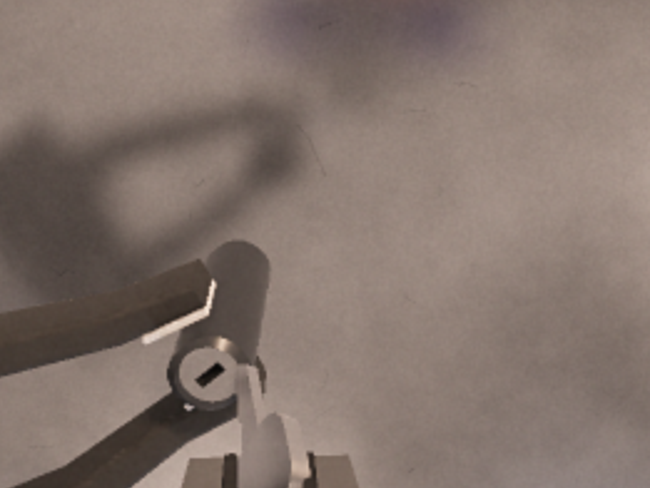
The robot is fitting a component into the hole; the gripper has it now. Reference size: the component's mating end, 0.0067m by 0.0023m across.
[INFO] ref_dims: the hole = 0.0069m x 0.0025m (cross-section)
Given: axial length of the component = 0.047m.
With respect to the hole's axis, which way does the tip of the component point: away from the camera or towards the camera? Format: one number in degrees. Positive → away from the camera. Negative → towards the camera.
-3

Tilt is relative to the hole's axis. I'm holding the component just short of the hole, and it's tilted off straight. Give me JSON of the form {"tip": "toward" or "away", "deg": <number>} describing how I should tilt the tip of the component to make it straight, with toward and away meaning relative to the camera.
{"tip": "away", "deg": 3}

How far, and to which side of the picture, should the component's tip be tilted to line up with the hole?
13° to the right
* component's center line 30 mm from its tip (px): (260, 470)
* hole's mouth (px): (210, 374)

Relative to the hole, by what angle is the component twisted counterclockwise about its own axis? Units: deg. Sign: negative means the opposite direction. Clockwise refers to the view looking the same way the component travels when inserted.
21

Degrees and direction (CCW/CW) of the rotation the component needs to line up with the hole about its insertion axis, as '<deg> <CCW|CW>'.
21 CW
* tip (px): (242, 370)
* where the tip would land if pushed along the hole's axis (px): (242, 369)

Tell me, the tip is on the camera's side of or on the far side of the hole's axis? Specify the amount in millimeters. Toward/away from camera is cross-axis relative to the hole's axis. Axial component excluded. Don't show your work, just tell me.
camera's side, 3.0 mm

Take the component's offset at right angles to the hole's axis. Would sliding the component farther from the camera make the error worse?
No
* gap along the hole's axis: 0.4 mm
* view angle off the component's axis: 36°
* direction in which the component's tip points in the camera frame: [-0.06, -0.59, 0.80]
